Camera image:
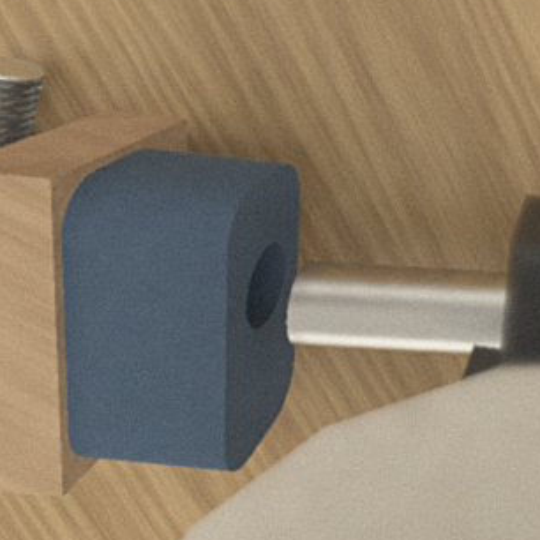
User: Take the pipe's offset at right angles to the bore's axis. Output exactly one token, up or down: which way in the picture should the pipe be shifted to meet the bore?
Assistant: up
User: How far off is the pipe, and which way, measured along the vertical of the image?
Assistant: 2.0 mm toward the bottom
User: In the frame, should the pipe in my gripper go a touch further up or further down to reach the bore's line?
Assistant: up
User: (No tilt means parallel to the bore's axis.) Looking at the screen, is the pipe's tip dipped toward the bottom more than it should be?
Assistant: Yes
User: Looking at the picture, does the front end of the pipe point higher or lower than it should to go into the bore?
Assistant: lower
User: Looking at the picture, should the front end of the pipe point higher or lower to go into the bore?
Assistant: higher
